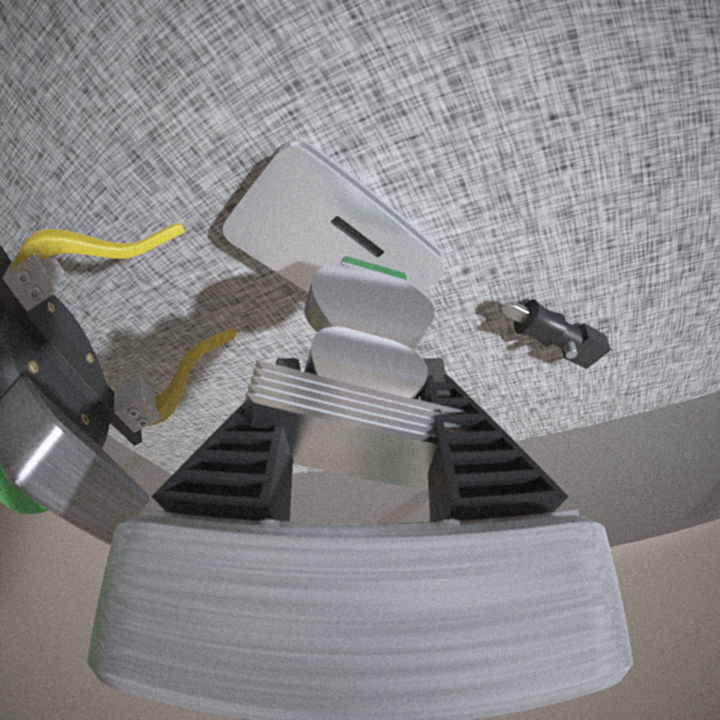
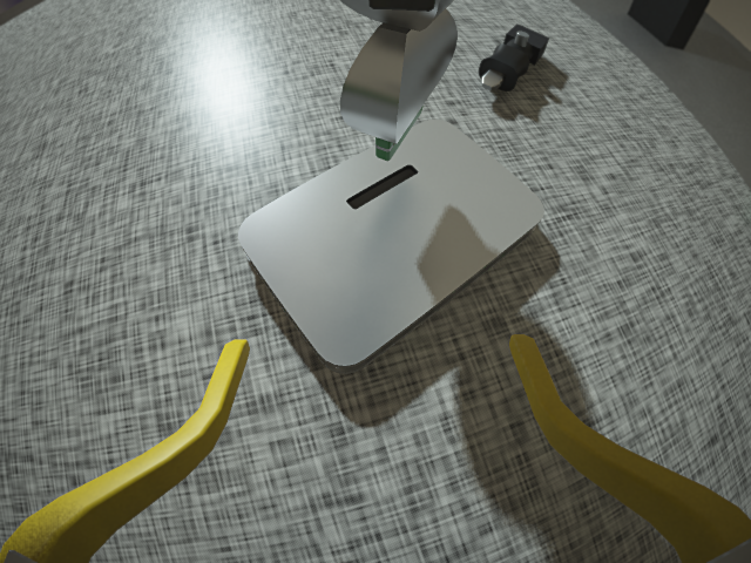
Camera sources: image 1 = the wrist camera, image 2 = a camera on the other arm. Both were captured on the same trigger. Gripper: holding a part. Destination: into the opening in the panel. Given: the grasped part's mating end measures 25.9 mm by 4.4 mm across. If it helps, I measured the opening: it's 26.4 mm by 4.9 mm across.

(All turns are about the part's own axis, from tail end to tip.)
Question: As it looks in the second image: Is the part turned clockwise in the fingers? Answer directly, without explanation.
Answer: yes
